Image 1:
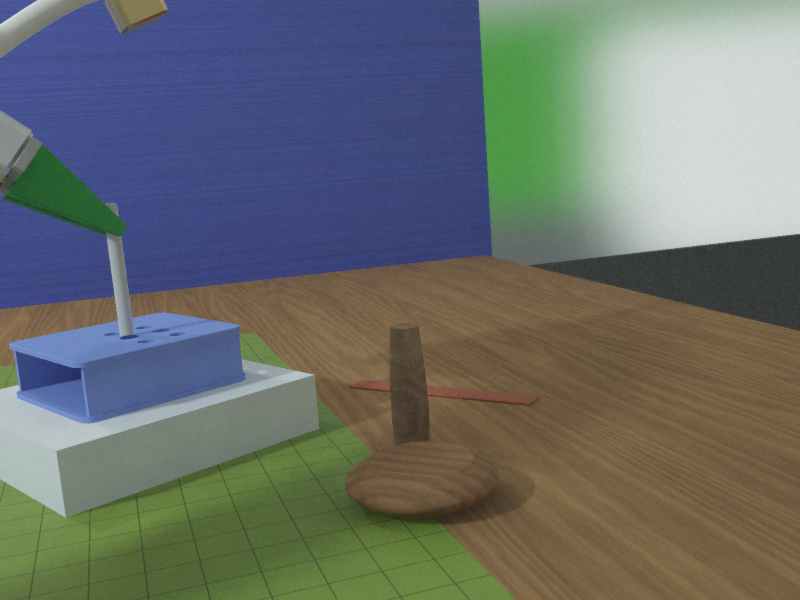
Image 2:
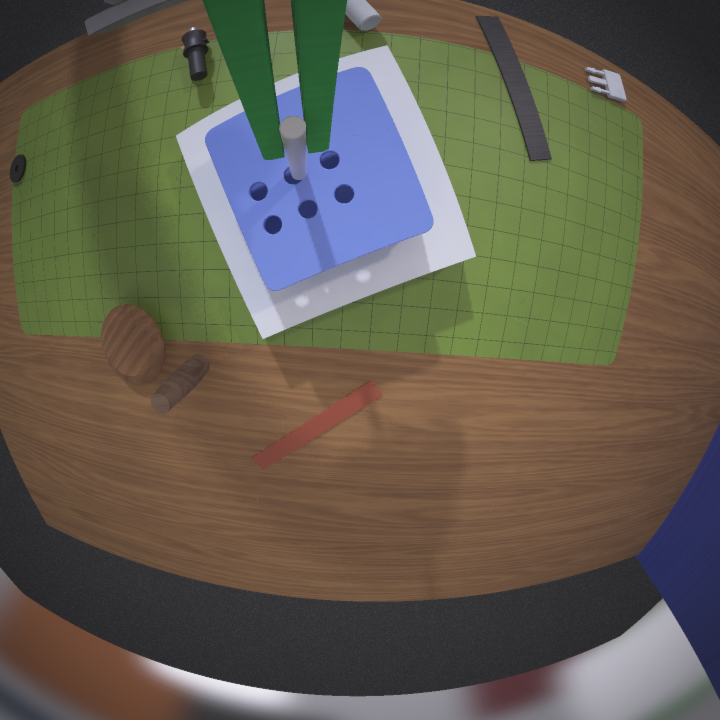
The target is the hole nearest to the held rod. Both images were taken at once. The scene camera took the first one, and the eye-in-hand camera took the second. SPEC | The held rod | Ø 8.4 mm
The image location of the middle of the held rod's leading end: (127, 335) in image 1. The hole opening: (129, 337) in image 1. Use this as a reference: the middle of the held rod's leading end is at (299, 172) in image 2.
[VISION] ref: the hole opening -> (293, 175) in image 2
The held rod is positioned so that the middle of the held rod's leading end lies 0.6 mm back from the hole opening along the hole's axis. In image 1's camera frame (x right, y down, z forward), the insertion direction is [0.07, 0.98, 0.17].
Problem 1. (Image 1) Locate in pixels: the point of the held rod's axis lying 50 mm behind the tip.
(116, 254)
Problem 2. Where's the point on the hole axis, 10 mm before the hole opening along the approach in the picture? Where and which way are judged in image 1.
(127, 321)
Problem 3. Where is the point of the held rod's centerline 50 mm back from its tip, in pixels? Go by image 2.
(295, 150)
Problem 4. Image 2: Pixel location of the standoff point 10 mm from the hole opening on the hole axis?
(290, 171)
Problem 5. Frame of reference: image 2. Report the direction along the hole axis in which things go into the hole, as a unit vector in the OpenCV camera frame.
[-0.02, -0.36, 0.93]
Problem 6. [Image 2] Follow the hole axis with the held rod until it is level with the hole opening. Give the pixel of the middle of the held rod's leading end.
(299, 173)
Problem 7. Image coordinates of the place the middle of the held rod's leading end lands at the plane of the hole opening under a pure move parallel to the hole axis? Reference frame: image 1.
(127, 336)
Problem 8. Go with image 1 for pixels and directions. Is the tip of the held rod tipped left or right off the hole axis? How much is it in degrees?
0°
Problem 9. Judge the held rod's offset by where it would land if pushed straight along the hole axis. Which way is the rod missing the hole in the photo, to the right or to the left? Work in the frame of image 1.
It's missing it to the left.
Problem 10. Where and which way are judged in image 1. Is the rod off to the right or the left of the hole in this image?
The left
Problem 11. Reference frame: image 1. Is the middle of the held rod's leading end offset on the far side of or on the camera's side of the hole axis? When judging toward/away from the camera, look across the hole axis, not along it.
far side
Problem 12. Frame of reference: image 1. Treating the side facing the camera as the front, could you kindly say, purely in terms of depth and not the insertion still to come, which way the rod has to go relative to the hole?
Toward the front
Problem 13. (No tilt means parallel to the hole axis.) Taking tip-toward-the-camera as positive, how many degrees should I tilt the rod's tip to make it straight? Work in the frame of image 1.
-7 degrees
